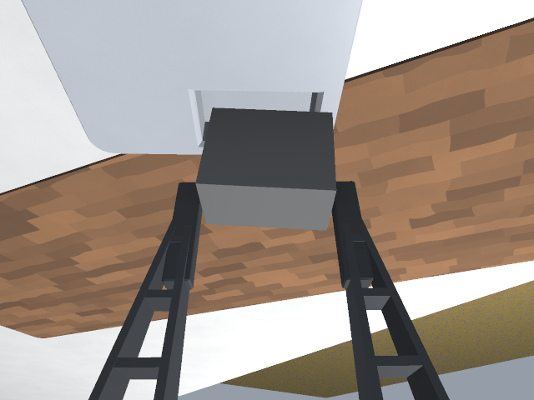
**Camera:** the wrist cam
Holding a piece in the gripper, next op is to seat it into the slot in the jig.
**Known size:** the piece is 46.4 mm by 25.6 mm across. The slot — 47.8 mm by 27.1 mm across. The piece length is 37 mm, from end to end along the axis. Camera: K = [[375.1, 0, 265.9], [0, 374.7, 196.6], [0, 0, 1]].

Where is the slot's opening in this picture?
(256, 121)
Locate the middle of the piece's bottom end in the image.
(271, 133)
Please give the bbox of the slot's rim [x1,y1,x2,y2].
[194, 93, 318, 145]
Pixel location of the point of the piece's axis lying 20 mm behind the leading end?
(268, 170)
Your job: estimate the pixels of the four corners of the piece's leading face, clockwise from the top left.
(212, 107), (332, 112), (324, 157), (219, 152)
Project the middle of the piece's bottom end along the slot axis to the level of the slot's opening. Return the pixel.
(271, 126)
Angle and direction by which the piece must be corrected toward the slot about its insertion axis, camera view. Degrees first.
2° clockwise
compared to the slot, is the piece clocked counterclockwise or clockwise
counterclockwise
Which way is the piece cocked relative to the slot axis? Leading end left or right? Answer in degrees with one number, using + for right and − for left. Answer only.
+4
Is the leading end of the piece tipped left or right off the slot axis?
Right
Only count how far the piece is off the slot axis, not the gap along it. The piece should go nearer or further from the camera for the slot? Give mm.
Nearer, 2.8 mm.
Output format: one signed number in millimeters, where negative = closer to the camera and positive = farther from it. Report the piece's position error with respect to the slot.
2.8
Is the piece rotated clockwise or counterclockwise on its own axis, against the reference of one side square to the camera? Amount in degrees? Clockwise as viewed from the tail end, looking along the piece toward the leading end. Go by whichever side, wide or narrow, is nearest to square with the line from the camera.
3 deg counterclockwise
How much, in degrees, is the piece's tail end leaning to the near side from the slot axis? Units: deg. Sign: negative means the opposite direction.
-1
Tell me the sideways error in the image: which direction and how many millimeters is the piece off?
Right, 6.5 mm
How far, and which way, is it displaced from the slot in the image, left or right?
6.5 mm right
